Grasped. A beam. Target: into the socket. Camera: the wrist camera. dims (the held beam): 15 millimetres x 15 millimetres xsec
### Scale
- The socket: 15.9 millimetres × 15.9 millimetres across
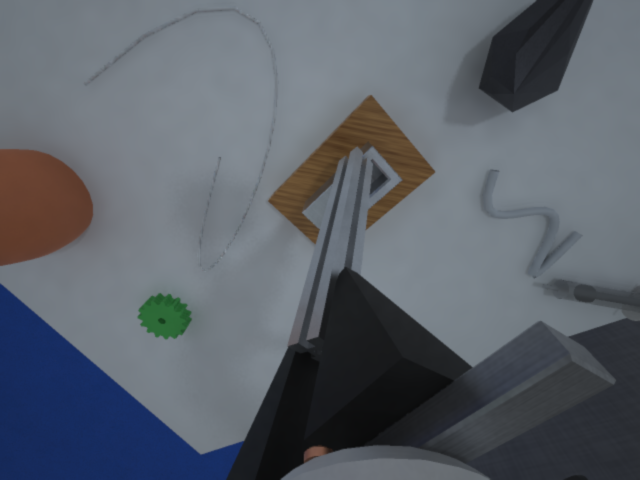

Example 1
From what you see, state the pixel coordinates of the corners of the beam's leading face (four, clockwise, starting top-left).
[339, 160], [357, 146], [373, 163], [354, 176]

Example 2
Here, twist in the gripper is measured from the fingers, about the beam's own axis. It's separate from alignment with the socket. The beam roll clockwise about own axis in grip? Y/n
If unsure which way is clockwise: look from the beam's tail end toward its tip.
Yes

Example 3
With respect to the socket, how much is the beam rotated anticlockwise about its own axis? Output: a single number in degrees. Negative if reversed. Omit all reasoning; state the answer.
-2

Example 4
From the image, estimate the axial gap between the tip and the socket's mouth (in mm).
3.6 mm

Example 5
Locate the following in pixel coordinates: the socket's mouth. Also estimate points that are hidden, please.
[371, 179]

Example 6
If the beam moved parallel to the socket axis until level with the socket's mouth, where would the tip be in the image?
[355, 161]

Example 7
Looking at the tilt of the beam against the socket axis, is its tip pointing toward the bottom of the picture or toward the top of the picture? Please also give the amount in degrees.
Up, 19°

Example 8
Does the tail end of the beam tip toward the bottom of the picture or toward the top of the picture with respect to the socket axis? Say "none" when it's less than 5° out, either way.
Down

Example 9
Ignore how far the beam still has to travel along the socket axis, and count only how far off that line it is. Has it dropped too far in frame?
No

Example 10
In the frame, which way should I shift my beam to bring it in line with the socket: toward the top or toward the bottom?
bottom

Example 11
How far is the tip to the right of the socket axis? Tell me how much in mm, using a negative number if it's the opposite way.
-10.7

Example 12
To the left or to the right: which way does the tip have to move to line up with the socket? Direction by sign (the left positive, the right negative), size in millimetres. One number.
-10.7

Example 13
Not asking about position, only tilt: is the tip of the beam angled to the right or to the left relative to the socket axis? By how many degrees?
Right, 8°

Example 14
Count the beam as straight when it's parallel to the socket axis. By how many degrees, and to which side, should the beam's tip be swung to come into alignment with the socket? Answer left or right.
8 degrees, left

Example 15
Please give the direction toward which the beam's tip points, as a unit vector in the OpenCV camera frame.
[0.19, -0.68, 0.71]

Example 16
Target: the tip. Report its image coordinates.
[355, 162]

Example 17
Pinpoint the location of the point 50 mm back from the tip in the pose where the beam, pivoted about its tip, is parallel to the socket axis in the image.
[363, 181]
